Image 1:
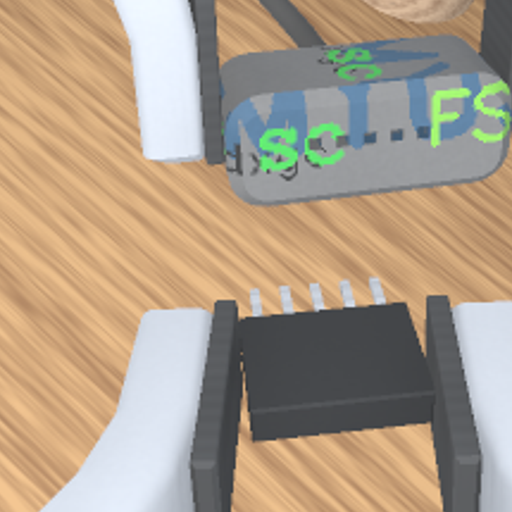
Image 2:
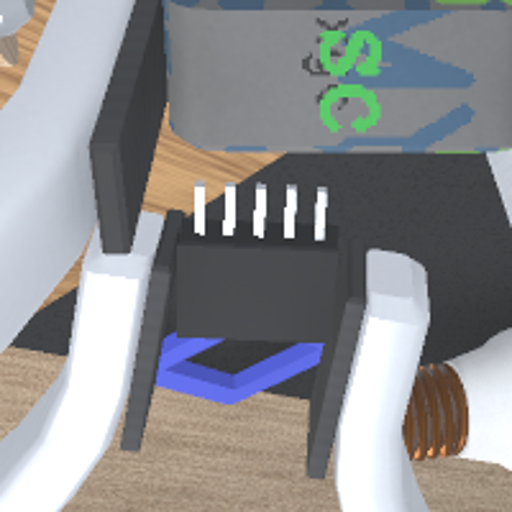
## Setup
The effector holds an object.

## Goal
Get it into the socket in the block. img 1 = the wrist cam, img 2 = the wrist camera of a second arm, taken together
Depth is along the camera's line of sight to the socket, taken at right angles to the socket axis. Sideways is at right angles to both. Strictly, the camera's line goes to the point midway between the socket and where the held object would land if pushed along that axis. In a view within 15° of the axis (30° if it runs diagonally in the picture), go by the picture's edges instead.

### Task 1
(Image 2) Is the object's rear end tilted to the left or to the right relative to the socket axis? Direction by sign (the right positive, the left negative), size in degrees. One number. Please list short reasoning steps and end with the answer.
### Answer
Leading end at (261, 186)
20 mm back along its center line: (256, 319)
If it were straight, that would be at (264, 329)
The difference has a component of 8.4 px to the left
At about 8.34 px/mm, that's 8.4 / 8.34 = 1.0 mm
Its rear end leans asin(1.0 / 20) = 3° that way, so its leading end points to the right
Answer: -3

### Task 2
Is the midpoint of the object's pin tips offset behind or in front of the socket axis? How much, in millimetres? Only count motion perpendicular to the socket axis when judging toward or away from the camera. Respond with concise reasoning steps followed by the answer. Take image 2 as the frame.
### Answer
Image 2: leading end at (261, 186), socket at (351, 123)
Image 1: leading end at (314, 286), socket at (370, 139)
Let g be the gap along the axis, d the offset away from image 2's camera, and s the offset to the right in image 2
s ≈ -9.7 mm
In image 2 it looks 7.0 mm out along the axis: 0.85 g - 0.53 d - 0.03 s = 7.0
In image 1 it looks 11.7 mm out along the axis: 0.48 g + 0.76 d + 0.43 s = 11.7
Solving: g = 15.0 mm, d = 11.4 mm
Answer: Behind, 11.4 mm

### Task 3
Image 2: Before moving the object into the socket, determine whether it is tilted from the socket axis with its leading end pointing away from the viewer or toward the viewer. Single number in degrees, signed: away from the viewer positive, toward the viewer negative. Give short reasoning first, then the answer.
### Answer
Leading end at (261, 186)
20 mm back along its center line: (256, 319)
If it were straight, that would be at (264, 329)
The difference has a component of 9.7 px away from the viewer
At about 5.88 px/mm, that's 9.7 / 5.88 = 1.6 mm
Its rear end leans asin(1.6 / 20) = 5° that way, so its leading end points toward the viewer
Answer: -5

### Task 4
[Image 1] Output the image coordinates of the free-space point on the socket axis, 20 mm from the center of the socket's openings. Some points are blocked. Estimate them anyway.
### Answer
(414, 216)

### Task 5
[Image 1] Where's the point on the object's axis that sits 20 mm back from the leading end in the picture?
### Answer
(341, 408)

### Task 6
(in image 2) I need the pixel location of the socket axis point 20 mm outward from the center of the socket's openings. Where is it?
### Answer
(350, 287)

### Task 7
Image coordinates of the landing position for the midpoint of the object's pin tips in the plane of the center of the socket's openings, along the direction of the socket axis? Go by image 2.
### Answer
(258, 70)

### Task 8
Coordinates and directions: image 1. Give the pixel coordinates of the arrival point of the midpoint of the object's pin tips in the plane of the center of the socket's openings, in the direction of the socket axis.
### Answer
(292, 223)

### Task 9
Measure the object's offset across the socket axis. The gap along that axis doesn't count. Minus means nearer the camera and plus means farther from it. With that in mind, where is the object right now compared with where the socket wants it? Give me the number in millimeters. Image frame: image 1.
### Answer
+6.6 mm

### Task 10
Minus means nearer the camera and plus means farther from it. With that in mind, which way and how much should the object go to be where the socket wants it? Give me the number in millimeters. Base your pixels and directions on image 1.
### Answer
-6.6 mm
